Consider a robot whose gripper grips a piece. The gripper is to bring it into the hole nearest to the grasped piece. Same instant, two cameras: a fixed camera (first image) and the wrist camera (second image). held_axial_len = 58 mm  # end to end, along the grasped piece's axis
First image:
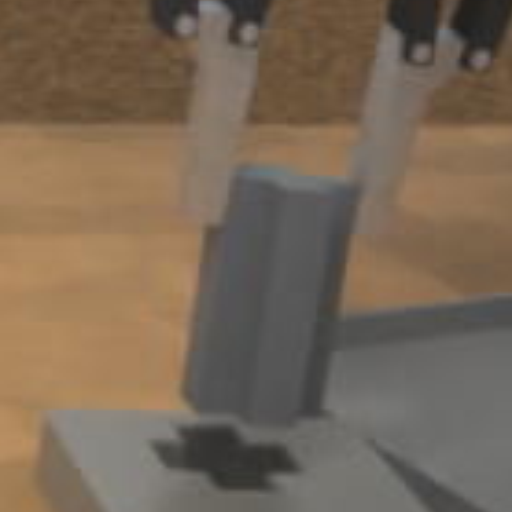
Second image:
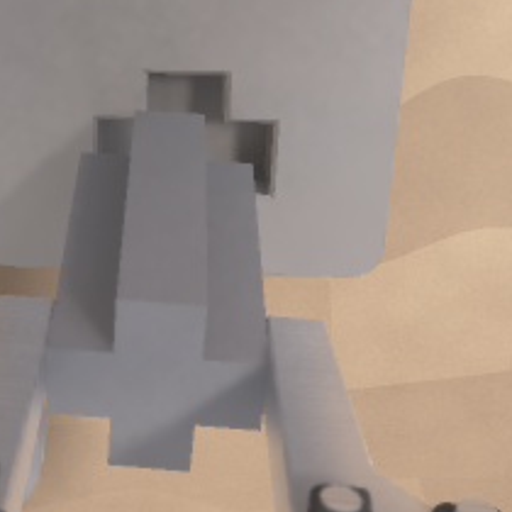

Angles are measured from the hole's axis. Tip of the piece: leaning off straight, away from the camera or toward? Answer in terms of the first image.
Toward
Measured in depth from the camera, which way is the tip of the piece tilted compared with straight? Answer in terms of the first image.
Toward the camera
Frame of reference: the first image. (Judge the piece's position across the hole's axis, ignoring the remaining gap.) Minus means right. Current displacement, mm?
-3.0 mm
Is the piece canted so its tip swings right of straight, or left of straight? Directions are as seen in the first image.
Right
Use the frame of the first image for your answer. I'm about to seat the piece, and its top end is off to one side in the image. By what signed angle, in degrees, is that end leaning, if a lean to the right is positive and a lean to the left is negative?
-4°
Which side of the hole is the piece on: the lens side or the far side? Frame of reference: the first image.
the far side
